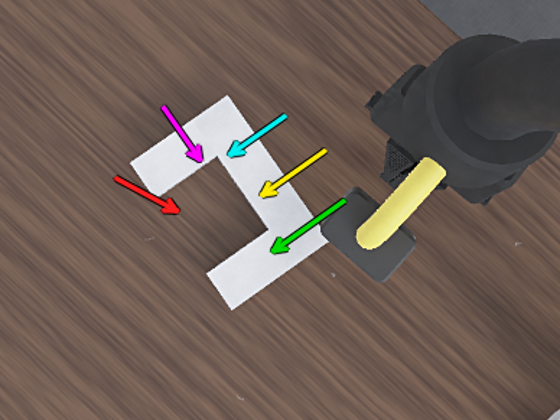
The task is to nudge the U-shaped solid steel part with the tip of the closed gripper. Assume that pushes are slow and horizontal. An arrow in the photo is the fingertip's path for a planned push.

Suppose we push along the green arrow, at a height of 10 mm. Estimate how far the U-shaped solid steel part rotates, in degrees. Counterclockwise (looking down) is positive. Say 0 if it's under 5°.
-27
